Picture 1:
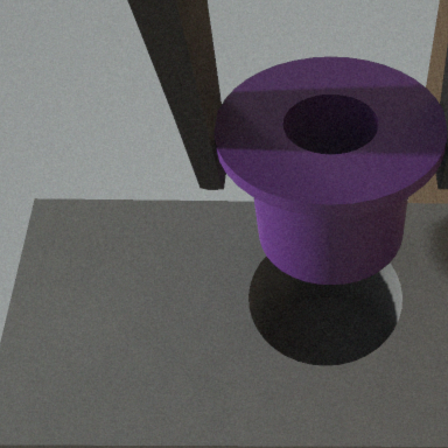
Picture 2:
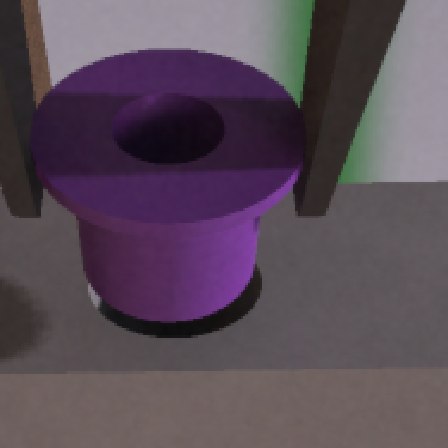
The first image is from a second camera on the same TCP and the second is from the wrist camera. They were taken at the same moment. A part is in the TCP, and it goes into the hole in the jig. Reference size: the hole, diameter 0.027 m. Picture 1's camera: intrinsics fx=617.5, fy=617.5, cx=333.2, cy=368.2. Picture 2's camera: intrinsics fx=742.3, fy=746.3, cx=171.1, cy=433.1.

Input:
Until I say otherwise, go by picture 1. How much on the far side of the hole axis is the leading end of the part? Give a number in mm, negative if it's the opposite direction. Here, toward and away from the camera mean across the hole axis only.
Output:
7.1
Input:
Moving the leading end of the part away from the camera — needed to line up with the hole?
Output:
no
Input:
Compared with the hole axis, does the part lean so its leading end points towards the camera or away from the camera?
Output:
towards
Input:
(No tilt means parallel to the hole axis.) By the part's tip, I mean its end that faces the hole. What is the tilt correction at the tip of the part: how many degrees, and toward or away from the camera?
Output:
9° away from the camera
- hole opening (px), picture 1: [325, 295]
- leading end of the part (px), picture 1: [331, 229]
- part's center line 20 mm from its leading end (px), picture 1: [330, 124]
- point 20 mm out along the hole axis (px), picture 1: [327, 225]
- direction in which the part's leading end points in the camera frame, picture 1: [0.00, 0.54, 0.84]
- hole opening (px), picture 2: [174, 280]
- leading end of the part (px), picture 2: [168, 256]
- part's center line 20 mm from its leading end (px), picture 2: [168, 129]
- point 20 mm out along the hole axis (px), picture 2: [172, 158]
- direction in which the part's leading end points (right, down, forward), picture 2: [0.00, 0.54, 0.84]
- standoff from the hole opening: 9.4 mm
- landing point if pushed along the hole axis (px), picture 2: [169, 309]
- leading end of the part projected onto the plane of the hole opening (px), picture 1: [330, 261]
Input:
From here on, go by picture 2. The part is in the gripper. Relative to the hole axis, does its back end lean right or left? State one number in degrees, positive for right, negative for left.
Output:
1
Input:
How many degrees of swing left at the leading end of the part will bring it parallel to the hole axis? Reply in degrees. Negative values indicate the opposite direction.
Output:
-1
